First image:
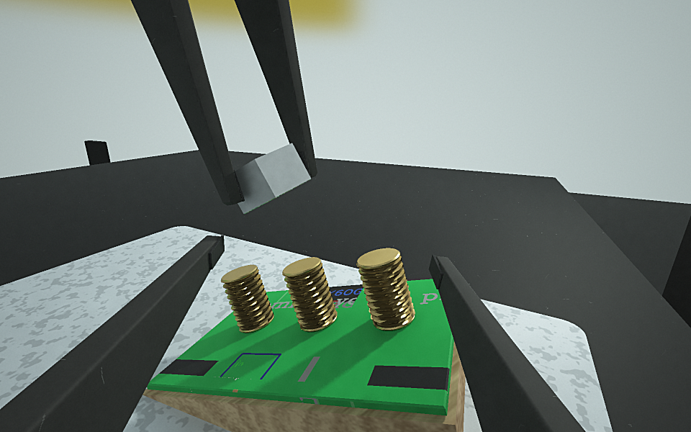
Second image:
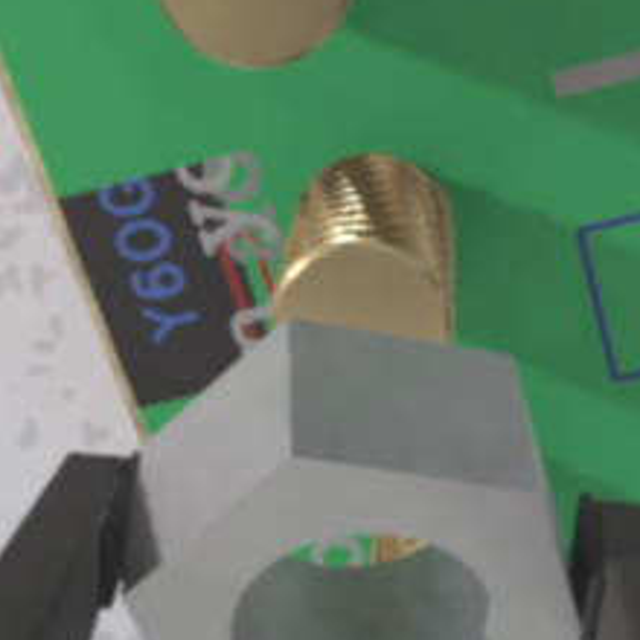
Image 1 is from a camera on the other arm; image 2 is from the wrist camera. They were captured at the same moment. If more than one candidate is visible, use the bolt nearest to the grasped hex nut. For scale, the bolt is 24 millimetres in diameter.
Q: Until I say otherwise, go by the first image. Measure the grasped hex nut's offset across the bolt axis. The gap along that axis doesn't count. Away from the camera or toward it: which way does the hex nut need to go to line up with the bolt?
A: away

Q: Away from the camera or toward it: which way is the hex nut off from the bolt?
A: toward

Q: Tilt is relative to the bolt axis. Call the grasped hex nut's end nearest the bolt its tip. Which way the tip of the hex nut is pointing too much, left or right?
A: It points too much to the right.

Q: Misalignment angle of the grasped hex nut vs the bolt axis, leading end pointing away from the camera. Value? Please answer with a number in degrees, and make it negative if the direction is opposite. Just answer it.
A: -5.1

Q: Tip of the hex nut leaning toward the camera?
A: Yes

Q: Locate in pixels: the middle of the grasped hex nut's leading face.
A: (279, 195)

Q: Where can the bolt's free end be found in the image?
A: (301, 265)

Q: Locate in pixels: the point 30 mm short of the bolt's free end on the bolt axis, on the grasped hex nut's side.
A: (286, 215)

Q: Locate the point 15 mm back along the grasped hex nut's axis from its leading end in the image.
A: (265, 170)

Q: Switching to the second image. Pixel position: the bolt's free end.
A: (360, 325)

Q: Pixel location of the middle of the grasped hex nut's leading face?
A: (353, 482)

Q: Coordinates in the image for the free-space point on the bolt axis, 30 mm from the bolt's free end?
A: (347, 438)

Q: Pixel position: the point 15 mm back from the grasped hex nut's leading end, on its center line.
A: (360, 587)

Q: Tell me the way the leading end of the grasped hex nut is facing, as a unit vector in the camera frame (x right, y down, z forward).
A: [-0.09, -0.59, 0.80]

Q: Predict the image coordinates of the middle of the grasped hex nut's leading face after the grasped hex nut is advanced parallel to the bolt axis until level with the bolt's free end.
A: (370, 316)

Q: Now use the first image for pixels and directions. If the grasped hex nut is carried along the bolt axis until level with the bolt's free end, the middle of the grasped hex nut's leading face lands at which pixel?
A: (301, 266)
